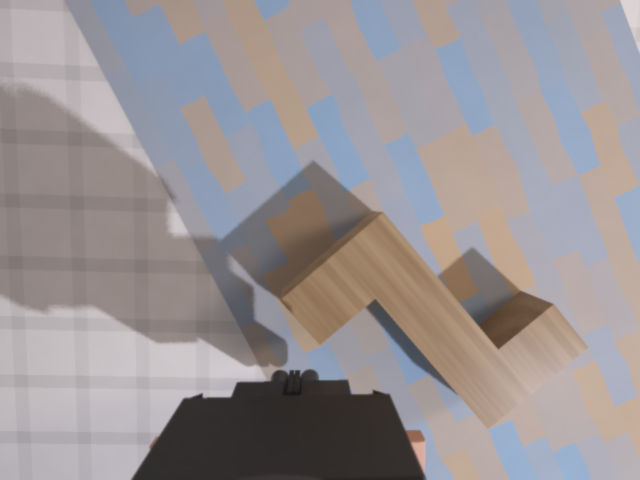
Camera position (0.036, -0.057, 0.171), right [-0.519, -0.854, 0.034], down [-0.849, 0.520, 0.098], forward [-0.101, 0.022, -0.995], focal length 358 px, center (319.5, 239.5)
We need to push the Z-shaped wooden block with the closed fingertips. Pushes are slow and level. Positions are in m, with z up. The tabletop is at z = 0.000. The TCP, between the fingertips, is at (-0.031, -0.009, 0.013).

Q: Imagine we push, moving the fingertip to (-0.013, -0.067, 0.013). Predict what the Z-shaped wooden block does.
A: It slides, and turns clockwise by about 15° (seen from above).

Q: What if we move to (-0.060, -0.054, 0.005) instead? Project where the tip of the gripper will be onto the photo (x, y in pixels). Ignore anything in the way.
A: (405, 378)

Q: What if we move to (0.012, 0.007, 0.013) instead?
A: (215, 325)

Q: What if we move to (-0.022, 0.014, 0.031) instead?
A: (233, 419)

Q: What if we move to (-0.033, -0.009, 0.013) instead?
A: (297, 388)

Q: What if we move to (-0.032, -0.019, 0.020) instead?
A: (315, 383)
